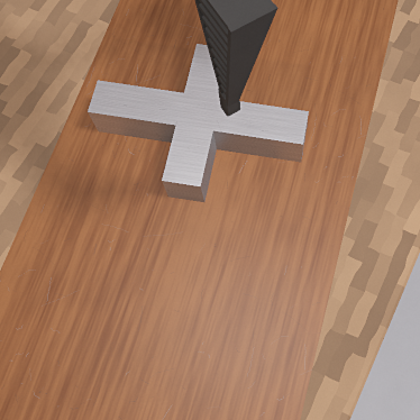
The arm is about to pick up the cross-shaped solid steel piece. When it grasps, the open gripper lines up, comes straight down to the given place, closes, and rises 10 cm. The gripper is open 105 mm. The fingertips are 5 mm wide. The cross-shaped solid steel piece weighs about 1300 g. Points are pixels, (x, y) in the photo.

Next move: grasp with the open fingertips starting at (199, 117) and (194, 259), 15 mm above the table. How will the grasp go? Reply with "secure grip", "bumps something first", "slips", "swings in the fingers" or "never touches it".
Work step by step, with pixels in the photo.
Way in: a finger hits the cross-shaped solid steel piece at (202, 106).
Answer: bumps something first
